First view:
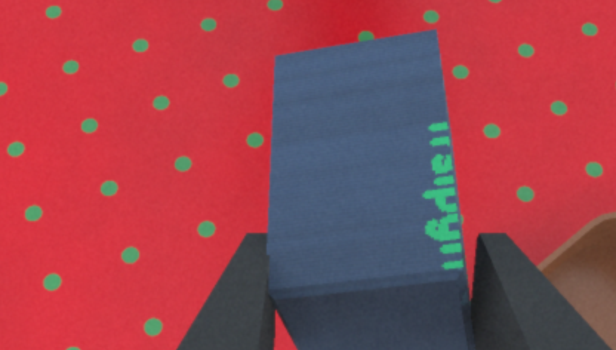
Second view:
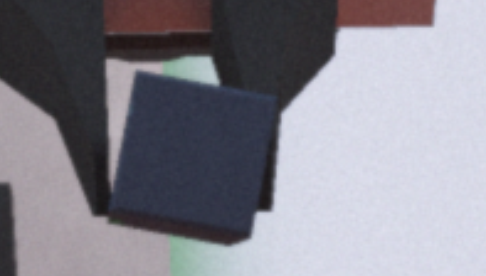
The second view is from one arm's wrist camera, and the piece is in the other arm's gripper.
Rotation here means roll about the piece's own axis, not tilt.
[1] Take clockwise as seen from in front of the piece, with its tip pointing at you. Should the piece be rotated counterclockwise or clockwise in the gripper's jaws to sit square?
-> counterclockwise
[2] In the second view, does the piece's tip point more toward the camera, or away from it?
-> toward
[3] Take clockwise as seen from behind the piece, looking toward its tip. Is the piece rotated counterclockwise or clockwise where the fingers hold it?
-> counterclockwise
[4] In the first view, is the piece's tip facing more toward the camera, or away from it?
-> away
